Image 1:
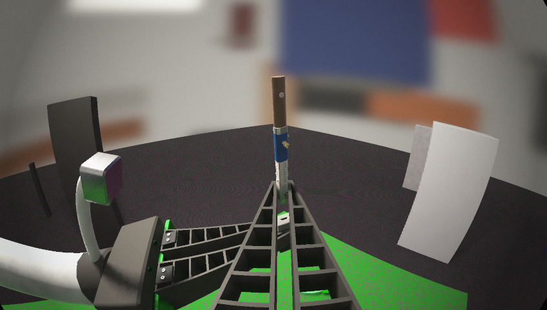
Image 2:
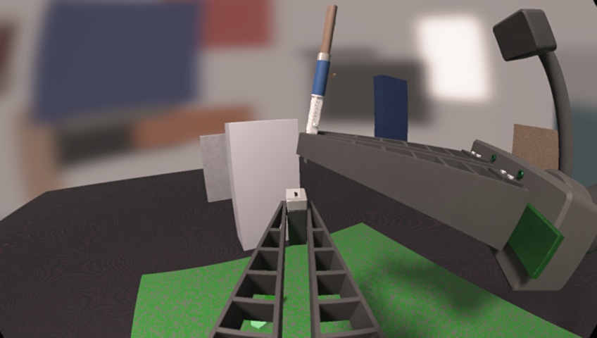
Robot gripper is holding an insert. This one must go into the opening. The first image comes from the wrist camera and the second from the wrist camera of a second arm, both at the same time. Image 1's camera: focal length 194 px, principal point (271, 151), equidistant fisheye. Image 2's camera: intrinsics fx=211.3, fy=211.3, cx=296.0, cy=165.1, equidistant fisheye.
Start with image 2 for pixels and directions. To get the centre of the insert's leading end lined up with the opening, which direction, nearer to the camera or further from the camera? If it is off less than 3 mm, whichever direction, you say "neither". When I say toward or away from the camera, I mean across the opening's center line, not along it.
neither
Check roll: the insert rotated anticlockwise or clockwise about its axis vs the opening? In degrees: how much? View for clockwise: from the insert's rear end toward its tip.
Unclear from this view: somewhere between 1.0 degrees clockwise and 36.0 degrees anticlockwise. A closer look or another angle would help.
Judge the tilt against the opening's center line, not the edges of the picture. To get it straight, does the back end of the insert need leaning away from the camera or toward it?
Away from the camera
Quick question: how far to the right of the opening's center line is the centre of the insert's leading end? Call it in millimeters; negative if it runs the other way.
+6.4
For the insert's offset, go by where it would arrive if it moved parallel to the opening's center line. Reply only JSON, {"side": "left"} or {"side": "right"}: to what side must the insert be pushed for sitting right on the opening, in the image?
{"side": "left"}
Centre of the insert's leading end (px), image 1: (282, 202)
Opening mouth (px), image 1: (284, 218)
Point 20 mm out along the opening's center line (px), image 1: (282, 200)
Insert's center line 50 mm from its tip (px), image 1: (281, 146)
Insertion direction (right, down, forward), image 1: [0.08, 0.94, 0.34]
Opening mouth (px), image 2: (296, 194)
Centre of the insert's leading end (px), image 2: (306, 162)
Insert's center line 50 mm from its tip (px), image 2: (320, 79)
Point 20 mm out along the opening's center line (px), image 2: (295, 165)
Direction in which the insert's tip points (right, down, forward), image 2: [-0.15, 0.92, 0.36]
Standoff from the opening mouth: 22.3 mm
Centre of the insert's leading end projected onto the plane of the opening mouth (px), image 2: (306, 195)
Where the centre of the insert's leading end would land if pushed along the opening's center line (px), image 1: (284, 223)
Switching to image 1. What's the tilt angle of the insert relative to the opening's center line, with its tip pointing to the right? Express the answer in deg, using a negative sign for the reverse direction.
-1.4
